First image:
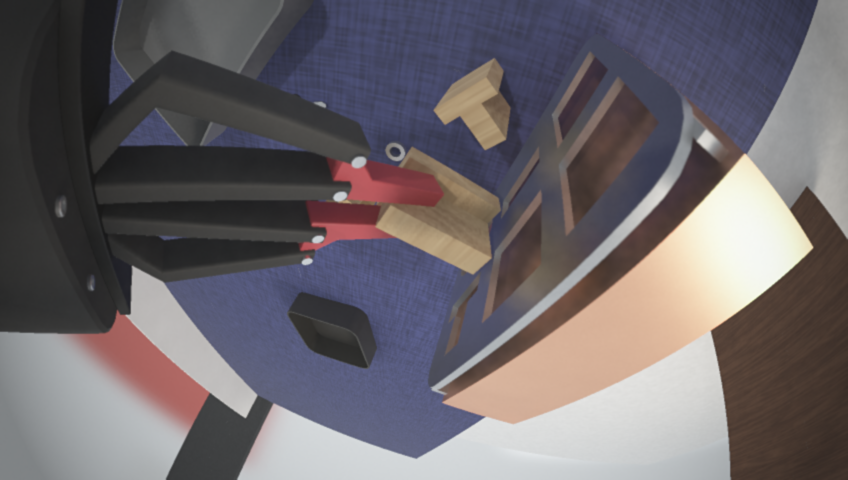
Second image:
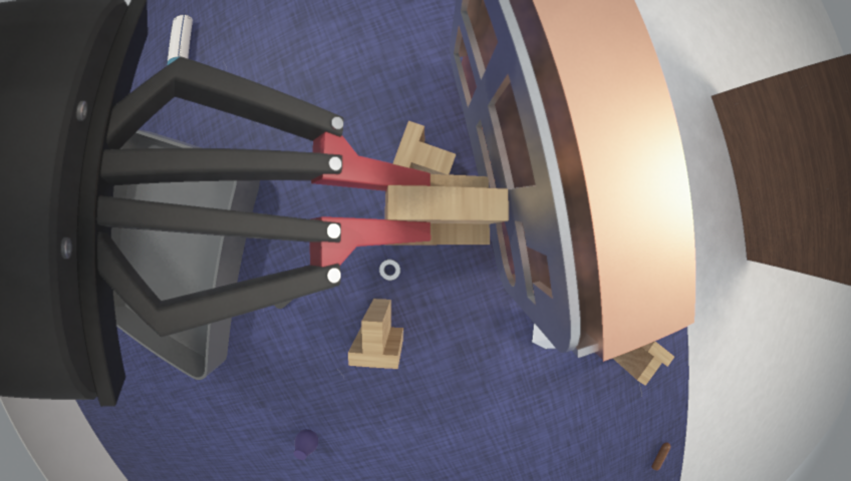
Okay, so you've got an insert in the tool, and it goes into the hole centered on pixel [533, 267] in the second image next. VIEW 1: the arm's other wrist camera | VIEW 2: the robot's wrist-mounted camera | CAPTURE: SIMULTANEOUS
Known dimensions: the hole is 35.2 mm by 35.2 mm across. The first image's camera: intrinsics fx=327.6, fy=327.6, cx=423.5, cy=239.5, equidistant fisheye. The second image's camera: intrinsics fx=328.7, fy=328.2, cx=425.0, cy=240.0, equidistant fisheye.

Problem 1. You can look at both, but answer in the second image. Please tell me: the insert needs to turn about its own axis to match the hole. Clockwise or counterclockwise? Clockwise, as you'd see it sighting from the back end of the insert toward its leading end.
clockwise

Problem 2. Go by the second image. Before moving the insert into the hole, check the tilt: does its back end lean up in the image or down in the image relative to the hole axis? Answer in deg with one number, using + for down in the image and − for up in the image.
-12

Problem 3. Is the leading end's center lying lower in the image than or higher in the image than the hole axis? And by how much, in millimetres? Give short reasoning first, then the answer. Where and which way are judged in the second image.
Leading end at [494, 208], hole at [533, 267]
Gap along the axis ≈ 5.6 mm
Pushed straight in, it lands at [505, 206]
Its miss has a component of 65.7 px up in the image
Scale that way ≈ 2.35 px/mm
Offset = 65.7 / 2.35 = 28.0 mm
Answer: higher, 28.0 mm

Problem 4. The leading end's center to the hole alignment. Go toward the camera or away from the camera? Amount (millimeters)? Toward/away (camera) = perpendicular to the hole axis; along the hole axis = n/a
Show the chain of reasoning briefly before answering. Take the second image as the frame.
The second image: leading end at [494, 208], hole at [533, 267]
The first image: leading end at [480, 241], hole at [459, 318]
Let g be the gap along the axis, d the offset away from the second image's camera, and s the offset downward in the second image
s ≈ -28.0 mm
In the second image it looks 11.3 mm out along the axis: 0.96 g + 0.27 d + 0.03 s = 11.3
In the first image it looks -37.5 mm across the axis (down is positive): -0.74 d + 0.67 s = -37.5
Solving: g = 5.5 mm, d = 25.3 mm
Answer: toward, 25.3 mm

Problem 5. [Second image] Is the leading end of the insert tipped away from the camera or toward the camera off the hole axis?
away

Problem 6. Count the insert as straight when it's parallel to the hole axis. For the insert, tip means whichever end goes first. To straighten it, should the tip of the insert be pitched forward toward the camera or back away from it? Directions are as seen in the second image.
The tip should be pitched forward toward the camera.
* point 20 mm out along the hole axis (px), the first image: [420, 301]
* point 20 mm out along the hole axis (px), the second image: [484, 279]
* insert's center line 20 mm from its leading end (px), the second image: [452, 207]
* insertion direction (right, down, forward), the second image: [0.98, -0.21, -0.03]
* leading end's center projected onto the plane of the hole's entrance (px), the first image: [490, 245]
